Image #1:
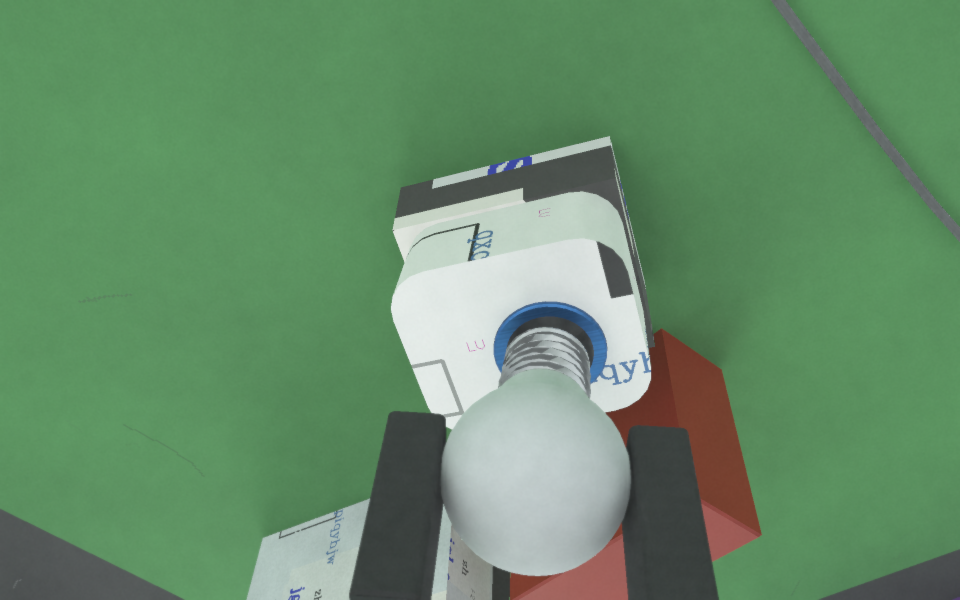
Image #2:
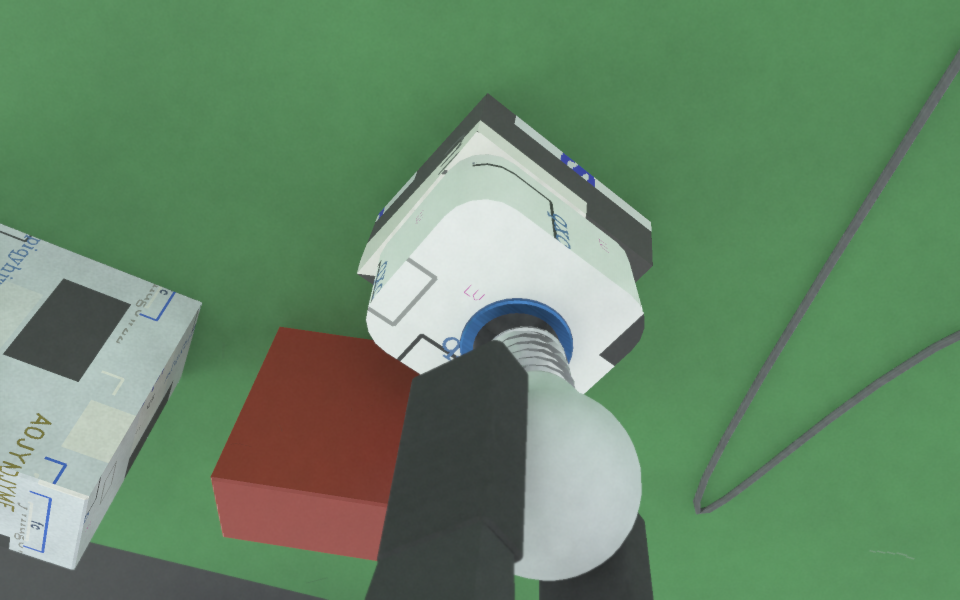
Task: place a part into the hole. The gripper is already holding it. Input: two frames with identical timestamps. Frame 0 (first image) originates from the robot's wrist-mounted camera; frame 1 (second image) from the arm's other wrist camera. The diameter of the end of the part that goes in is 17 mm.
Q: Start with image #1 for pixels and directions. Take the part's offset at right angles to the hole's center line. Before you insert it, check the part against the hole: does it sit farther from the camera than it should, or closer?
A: Closer

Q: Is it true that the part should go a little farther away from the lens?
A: Yes

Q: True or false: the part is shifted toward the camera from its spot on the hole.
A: True

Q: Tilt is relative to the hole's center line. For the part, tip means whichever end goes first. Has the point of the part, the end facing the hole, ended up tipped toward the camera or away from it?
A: Away from it

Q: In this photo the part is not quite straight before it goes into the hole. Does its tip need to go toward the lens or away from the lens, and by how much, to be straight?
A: Toward the lens, 6°

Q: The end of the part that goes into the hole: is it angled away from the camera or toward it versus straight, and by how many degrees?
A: Away from the camera, 6°

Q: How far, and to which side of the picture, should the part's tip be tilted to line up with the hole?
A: 2° to the left

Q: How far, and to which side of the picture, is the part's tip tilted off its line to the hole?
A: 2° to the right

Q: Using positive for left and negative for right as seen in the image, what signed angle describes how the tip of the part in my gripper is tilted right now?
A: -2°
